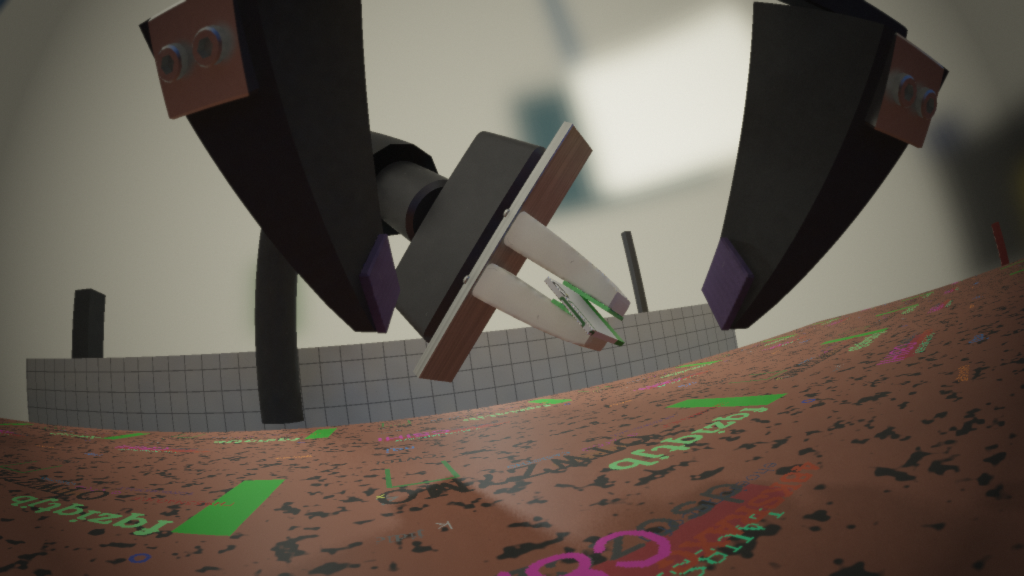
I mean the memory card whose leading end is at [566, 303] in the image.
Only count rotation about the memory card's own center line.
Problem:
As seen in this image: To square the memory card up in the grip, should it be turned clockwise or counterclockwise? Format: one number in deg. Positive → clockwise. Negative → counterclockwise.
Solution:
-15
